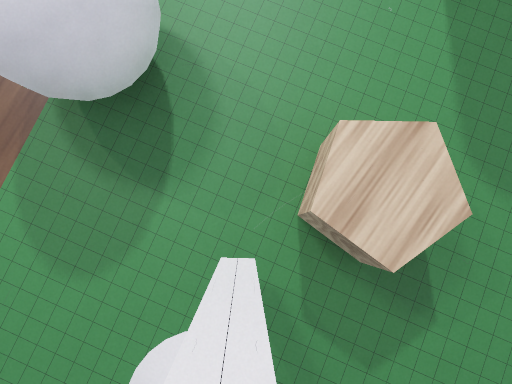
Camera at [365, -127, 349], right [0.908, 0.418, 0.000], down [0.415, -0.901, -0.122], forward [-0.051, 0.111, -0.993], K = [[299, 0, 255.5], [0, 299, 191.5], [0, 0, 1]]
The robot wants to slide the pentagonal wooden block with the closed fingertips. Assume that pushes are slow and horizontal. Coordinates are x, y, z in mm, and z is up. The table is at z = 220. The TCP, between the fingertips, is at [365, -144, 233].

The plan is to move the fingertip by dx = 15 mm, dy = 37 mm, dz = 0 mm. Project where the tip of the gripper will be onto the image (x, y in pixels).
[313, 196]

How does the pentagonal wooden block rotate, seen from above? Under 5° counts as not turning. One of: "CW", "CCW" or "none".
CW

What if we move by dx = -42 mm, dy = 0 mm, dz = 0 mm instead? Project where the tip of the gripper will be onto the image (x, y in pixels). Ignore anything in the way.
[140, 221]
